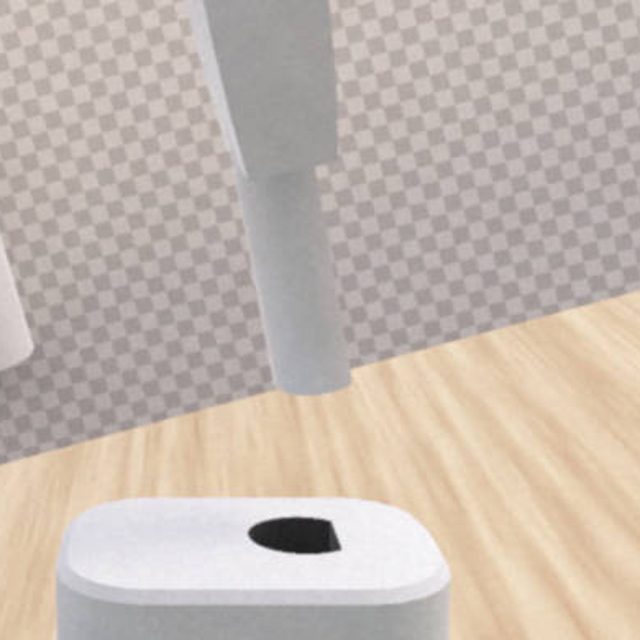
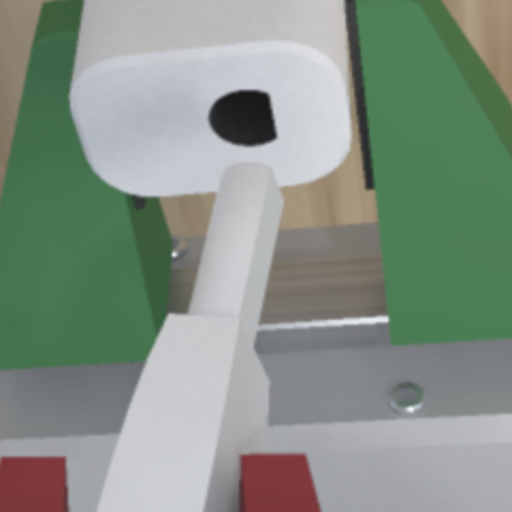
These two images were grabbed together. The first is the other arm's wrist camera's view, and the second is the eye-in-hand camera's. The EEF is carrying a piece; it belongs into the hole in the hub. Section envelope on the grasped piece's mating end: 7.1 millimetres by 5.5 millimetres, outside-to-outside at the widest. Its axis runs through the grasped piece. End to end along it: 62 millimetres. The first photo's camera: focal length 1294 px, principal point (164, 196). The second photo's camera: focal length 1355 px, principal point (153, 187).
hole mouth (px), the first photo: (302, 534)
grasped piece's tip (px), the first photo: (319, 377)
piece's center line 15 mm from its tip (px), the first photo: (285, 191)
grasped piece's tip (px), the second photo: (257, 181)
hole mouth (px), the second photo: (248, 118)
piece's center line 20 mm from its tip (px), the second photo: (215, 370)
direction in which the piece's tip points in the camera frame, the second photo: [0.22, -0.83, 0.51]
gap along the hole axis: 12 mm
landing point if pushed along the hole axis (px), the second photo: (259, 98)
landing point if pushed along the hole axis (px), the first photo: (317, 522)
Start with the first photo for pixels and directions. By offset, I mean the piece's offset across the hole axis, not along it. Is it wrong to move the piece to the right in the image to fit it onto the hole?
Yes
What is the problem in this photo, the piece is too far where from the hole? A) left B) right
B
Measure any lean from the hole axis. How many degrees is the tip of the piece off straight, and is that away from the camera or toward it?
10°, away from the camera
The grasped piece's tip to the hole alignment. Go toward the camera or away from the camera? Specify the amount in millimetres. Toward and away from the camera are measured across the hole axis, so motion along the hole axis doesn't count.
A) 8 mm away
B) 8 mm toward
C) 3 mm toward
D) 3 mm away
C
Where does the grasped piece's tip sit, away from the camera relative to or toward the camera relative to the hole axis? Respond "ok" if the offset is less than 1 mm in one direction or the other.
away
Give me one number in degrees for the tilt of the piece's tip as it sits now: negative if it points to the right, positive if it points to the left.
-10°
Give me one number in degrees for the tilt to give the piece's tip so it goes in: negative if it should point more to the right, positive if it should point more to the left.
+10°
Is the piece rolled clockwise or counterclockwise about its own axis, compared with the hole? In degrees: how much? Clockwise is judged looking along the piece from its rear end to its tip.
4° counterclockwise
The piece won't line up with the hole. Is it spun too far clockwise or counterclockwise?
It's spun 4° too far counterclockwise.
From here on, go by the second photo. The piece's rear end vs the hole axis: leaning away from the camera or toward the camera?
away
